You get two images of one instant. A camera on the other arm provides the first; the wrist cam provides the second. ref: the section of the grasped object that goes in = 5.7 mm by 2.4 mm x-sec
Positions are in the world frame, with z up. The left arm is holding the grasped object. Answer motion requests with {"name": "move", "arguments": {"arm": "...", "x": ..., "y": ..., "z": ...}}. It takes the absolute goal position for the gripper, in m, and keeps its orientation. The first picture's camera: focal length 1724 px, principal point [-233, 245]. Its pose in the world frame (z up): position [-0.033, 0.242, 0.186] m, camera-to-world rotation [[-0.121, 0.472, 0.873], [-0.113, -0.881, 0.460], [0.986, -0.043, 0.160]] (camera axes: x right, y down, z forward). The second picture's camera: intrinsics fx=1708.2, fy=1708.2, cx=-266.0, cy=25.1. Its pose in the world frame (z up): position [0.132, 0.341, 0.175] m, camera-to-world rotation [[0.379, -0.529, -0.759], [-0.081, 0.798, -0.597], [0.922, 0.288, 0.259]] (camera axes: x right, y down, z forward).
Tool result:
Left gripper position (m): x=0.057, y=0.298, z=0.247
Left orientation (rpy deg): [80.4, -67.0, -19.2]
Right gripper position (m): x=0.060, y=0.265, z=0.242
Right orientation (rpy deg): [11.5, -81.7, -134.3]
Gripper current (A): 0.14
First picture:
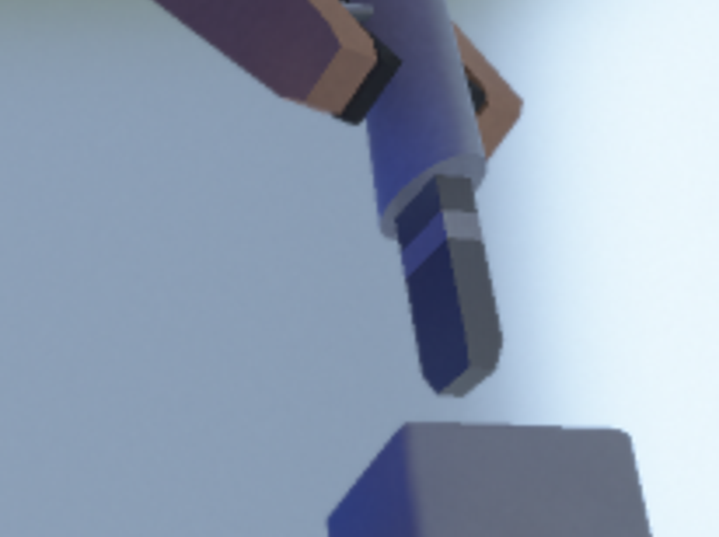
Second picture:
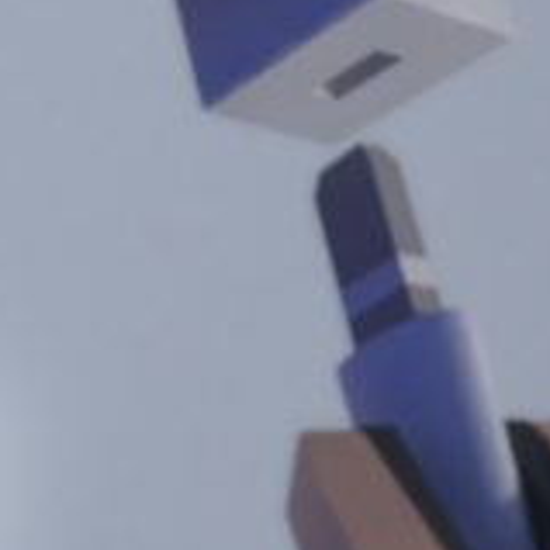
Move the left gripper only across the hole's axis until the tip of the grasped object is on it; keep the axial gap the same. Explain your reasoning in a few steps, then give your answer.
Now at x=0.057, y=0.298, z=0.247
Move by x=0.002, y=0.000, z=0.000
x: 0.057 + 0.002 = 0.059
y: 0.298 + 0.000 = 0.298
z: 0.247 + 0.000 = 0.247
=> {"name": "move", "arguments": {"arm": "left", "x": 0.059, "y": 0.298, "z": 0.247}}
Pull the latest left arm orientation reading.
[80.4, -67.0, -19.2]
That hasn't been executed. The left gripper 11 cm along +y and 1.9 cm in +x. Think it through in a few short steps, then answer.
Now at x=0.057, y=0.298, z=0.247
Move by x=0.019, y=0.110, z=0.000
x: 0.057 + 0.019 = 0.076
y: 0.298 + 0.110 = 0.408
z: 0.247 + 0.000 = 0.247
=> {"name": "move", "arguments": {"arm": "left", "x": 0.076, "y": 0.408, "z": 0.247}}
